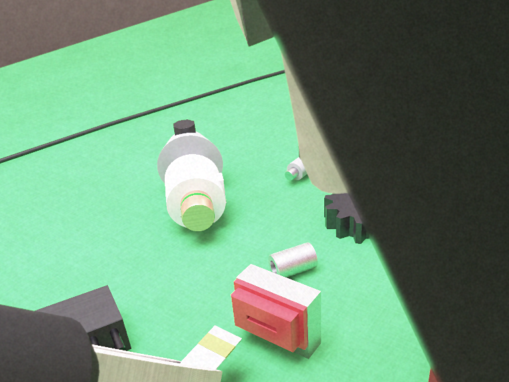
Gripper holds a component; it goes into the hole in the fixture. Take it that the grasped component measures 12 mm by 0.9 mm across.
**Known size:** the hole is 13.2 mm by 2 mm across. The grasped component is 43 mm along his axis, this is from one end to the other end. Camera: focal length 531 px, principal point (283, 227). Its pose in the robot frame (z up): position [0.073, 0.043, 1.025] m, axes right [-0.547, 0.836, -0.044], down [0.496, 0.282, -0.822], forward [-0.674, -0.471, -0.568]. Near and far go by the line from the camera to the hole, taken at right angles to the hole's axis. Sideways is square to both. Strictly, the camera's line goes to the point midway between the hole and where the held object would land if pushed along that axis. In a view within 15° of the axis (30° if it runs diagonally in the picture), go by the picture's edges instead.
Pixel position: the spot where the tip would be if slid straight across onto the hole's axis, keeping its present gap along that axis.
(242, 343)
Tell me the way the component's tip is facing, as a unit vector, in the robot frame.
[-1.00, -0.03, 0.02]
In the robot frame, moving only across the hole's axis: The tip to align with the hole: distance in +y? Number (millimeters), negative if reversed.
+6.4
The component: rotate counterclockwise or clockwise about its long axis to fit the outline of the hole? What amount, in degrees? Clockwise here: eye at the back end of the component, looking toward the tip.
Counterclockwise, 3°
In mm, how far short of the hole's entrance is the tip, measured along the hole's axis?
11.4 mm
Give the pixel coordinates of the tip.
(228, 332)
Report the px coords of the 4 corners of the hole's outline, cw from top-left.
(246, 315), (275, 328), (275, 332), (247, 319)
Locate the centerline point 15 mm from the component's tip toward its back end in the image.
(202, 361)
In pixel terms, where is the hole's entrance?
(261, 323)
